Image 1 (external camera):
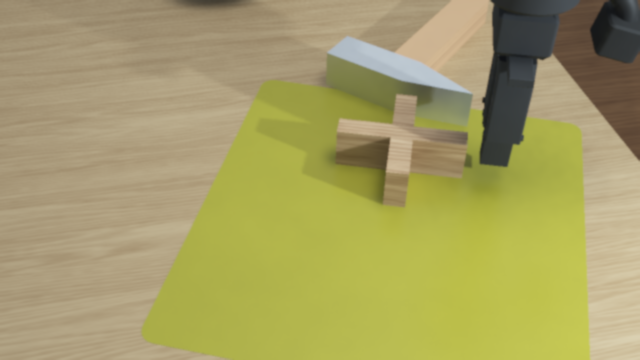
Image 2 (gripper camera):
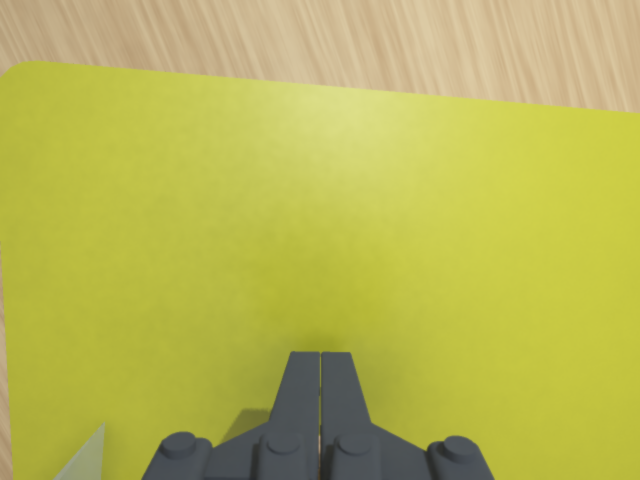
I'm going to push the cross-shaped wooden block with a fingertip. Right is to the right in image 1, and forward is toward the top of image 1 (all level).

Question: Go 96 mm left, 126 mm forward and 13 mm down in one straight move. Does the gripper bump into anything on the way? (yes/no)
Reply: yes
